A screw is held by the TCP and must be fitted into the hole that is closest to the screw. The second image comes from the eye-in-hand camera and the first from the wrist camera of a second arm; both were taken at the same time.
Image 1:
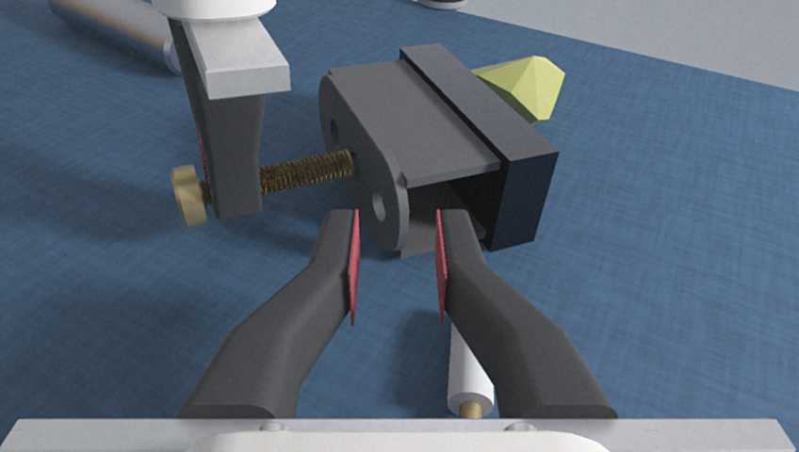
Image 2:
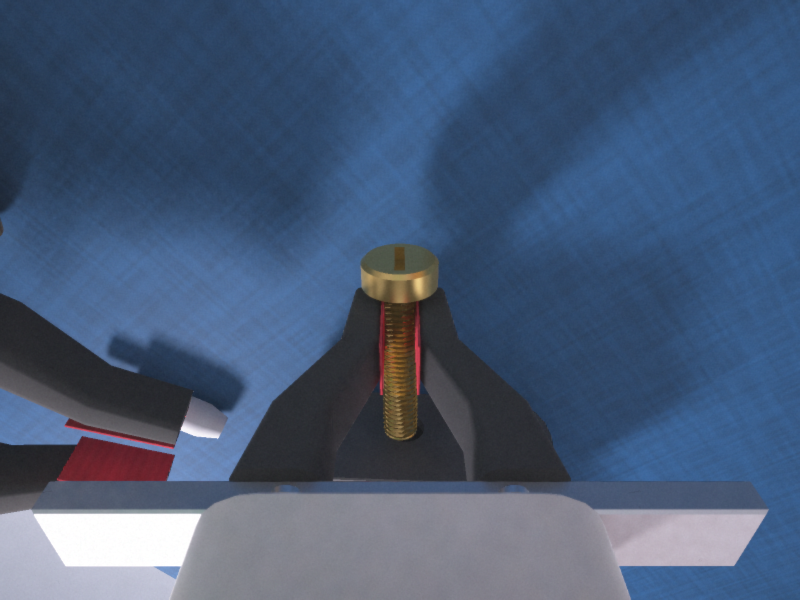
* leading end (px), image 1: (349,162)
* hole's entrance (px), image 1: (355,166)
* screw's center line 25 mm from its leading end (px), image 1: (276,178)
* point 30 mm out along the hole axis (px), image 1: (268,182)
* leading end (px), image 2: (400,429)
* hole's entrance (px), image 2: (405,427)
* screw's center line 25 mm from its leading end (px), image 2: (400,361)
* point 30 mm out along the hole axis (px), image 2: (406,348)
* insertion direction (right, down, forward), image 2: [0.00, 0.85, 0.53]
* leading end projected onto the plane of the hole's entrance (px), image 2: (400,435)
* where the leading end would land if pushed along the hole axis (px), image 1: (356,161)
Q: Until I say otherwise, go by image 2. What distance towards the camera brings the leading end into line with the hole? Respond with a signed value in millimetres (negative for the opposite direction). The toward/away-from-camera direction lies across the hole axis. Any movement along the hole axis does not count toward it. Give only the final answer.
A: -3.1
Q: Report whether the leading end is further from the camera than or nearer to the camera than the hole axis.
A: nearer
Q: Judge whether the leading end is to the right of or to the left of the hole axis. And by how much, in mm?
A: 1.6 mm left
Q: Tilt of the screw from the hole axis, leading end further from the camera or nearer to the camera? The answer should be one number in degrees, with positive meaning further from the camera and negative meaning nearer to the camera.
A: -1.7
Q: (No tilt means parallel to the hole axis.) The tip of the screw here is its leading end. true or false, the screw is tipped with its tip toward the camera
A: true
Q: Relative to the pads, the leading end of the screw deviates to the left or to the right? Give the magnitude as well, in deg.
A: 0.3° right
